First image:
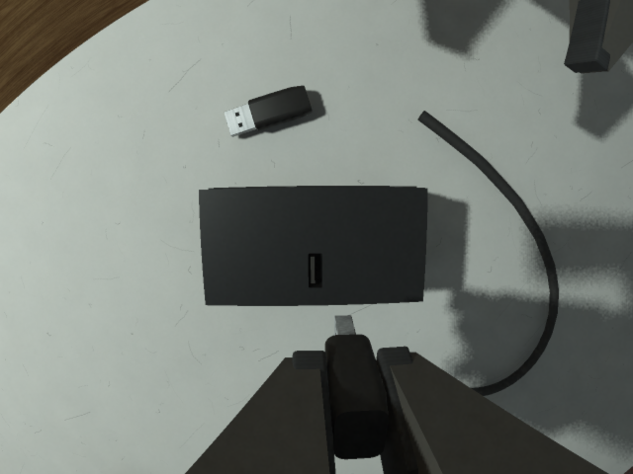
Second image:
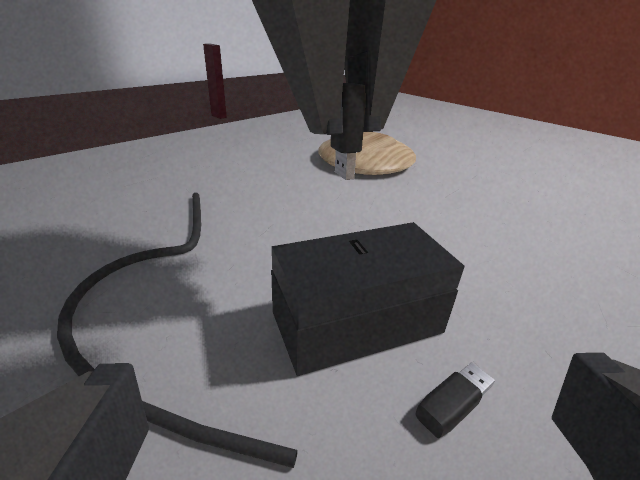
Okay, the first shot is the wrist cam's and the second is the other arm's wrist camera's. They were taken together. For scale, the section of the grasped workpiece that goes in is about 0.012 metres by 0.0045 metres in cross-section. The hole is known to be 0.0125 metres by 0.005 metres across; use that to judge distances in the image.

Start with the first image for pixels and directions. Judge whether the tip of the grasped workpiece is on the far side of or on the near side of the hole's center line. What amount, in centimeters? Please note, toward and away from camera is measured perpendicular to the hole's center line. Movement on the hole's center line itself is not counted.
Far side, 1.06 cm
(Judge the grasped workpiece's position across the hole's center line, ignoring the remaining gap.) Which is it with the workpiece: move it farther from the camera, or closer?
Move it closer to the camera, 10.6 mm.
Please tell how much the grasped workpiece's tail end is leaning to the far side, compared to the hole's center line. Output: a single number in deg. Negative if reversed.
+5
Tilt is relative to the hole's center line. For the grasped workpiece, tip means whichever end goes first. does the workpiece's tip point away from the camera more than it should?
no
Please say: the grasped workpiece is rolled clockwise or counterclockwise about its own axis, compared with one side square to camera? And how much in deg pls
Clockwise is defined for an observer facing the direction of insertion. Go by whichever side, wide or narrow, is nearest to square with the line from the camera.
Clockwise, 10°
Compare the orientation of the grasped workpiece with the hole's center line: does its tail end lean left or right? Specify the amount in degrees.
Left, 2°
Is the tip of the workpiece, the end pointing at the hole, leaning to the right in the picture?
Yes
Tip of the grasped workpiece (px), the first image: [342, 335]
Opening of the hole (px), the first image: [315, 270]
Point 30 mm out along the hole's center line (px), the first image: [318, 297]
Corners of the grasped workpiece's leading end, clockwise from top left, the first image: [334, 315], [351, 314], [350, 353], [333, 354]
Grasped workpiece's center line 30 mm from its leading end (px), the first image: [355, 408]
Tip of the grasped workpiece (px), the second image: [344, 175]
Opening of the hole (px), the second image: [358, 246]
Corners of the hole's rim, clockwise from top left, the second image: [348, 240], [357, 239], [368, 252], [359, 254]
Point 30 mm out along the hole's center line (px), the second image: [365, 190]
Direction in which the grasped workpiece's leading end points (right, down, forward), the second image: [-0.02, 0.88, 0.47]
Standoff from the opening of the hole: 3.36 cm
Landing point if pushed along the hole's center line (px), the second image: [338, 238]
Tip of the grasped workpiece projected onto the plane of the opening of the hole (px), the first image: [332, 296]
